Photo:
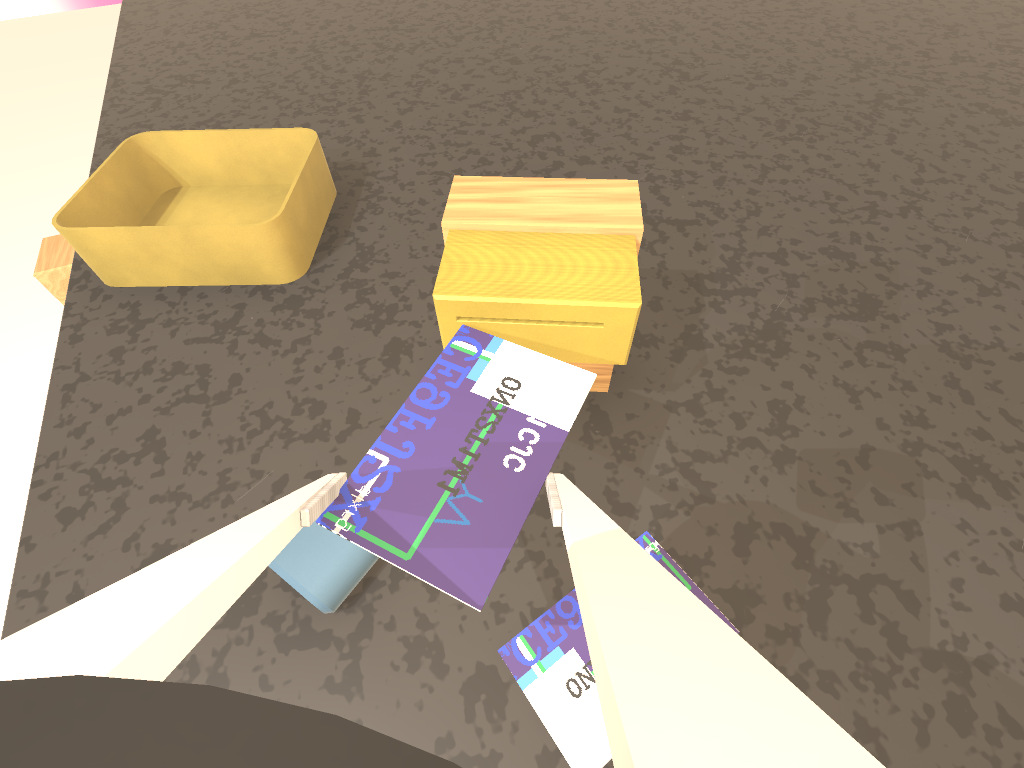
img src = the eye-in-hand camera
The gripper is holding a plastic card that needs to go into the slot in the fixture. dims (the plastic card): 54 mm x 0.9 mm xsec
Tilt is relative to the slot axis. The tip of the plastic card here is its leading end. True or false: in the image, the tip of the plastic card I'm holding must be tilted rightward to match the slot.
False

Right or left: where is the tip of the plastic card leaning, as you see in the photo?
right

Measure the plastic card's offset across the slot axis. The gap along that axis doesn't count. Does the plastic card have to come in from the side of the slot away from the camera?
Yes

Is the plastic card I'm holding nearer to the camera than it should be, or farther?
It's farther than it should be.

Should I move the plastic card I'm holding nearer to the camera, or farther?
I should move it nearer.

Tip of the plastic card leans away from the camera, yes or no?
No

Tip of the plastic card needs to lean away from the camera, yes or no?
Yes

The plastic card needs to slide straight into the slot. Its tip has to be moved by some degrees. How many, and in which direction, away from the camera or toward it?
2 degrees, away from the camera.
